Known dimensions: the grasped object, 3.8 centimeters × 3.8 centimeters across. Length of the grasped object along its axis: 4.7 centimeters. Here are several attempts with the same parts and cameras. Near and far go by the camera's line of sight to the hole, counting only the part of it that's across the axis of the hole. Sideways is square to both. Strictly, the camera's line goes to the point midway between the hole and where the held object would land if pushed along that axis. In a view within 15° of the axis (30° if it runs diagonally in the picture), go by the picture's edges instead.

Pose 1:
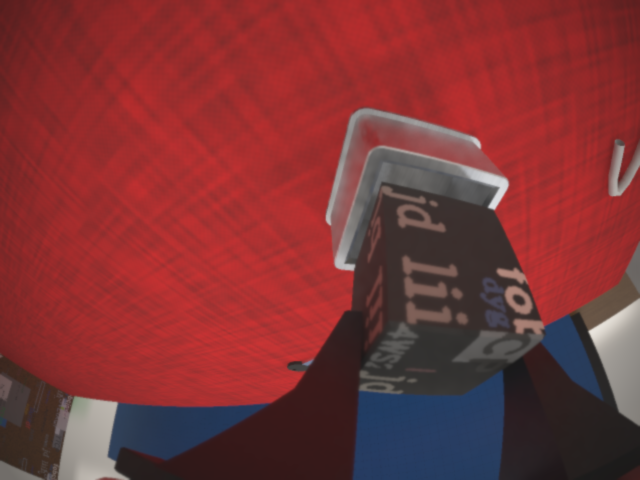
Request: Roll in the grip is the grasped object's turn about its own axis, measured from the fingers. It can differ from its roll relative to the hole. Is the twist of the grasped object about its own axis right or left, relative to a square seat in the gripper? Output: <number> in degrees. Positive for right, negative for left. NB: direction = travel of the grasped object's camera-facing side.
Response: 9
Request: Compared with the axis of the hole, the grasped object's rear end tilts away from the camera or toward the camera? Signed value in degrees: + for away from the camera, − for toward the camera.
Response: -6
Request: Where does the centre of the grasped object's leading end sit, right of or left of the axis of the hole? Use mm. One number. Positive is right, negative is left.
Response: -1.8
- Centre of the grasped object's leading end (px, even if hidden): (420, 239)

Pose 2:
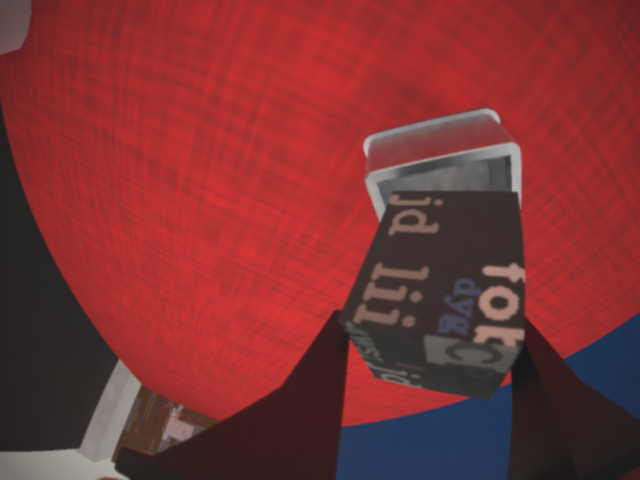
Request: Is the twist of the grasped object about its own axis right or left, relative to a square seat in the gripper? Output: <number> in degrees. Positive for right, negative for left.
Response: -20
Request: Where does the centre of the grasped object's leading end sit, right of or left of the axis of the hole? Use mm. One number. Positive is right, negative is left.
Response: 0.2
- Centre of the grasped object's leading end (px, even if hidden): (457, 235)

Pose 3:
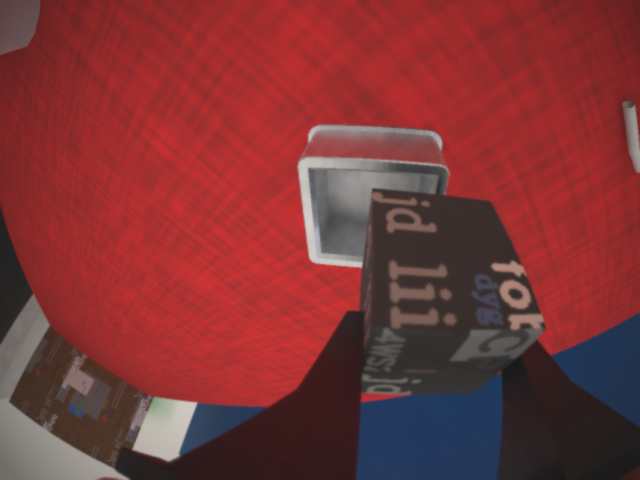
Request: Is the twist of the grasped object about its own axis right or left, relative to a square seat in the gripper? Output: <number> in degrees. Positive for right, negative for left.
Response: 1
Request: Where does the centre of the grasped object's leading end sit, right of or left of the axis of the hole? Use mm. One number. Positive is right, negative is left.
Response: 18.2
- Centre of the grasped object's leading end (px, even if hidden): (421, 239)

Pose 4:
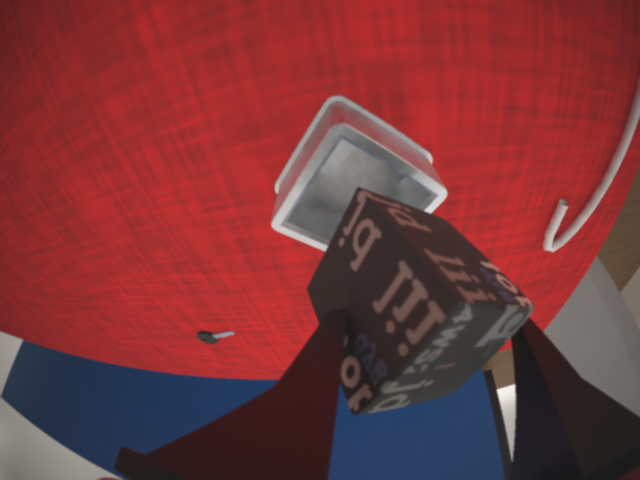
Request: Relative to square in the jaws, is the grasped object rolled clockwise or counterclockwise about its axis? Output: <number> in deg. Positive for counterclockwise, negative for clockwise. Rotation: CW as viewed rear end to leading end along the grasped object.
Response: -24
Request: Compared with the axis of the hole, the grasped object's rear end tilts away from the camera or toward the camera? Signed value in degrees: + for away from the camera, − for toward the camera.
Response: -5
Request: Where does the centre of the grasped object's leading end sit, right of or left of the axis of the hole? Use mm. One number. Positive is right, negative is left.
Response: 4.4
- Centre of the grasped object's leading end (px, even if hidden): (378, 251)

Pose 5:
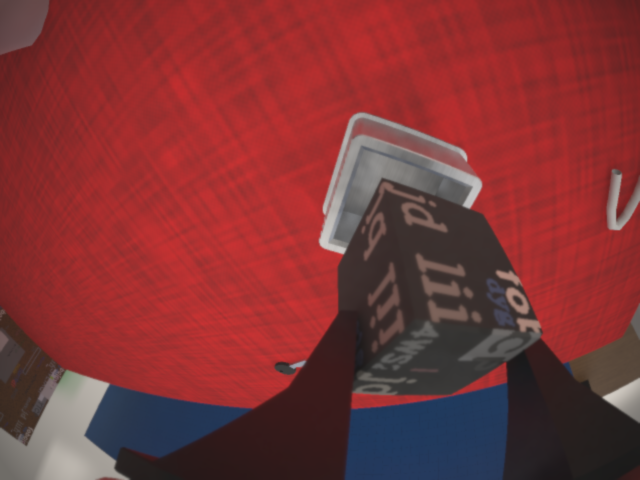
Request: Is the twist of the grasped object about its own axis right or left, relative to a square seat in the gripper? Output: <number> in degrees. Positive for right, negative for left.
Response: 18
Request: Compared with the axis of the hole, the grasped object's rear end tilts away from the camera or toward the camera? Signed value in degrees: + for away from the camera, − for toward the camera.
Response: 6
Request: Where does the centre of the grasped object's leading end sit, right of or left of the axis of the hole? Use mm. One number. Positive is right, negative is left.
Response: 2.8
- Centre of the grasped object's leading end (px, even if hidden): (409, 239)

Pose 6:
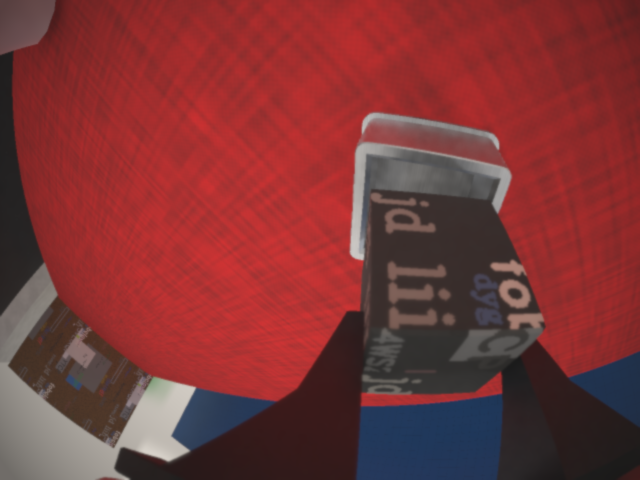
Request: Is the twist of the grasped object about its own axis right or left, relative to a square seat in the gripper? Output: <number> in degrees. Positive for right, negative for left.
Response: 0
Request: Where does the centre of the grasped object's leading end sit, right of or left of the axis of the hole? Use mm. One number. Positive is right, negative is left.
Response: -0.4
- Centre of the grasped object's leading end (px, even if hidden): (421, 239)

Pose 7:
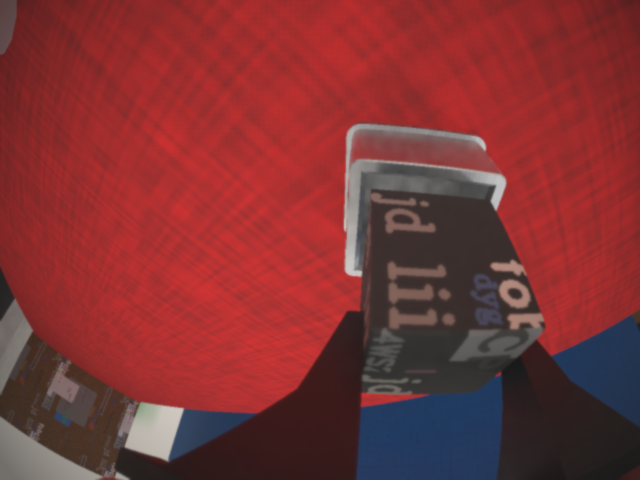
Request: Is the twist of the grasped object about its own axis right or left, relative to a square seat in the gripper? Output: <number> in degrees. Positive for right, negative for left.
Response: 0
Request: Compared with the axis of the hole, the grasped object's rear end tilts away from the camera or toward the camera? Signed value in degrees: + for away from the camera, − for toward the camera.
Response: 0
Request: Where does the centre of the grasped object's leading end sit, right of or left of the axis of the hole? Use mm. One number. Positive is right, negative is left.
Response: 0.0
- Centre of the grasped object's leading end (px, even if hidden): (421, 239)

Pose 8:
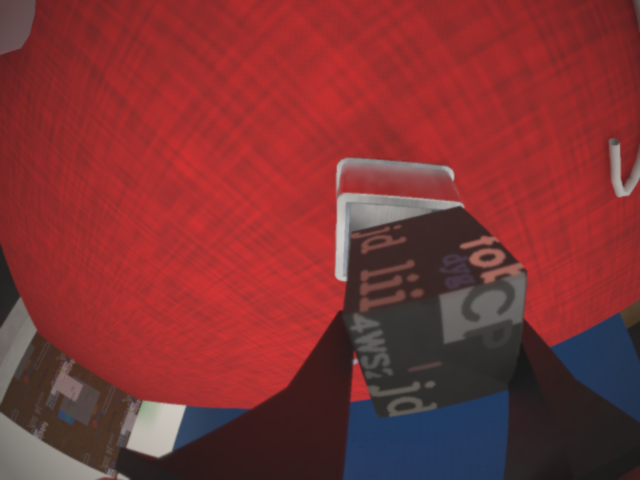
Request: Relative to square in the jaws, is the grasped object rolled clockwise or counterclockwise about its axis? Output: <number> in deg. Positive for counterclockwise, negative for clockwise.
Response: 19
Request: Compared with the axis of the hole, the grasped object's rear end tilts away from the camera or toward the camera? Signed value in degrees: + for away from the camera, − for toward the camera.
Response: -19
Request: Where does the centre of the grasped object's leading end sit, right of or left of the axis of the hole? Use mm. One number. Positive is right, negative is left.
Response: 7.7
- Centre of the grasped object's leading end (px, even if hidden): (416, 266)
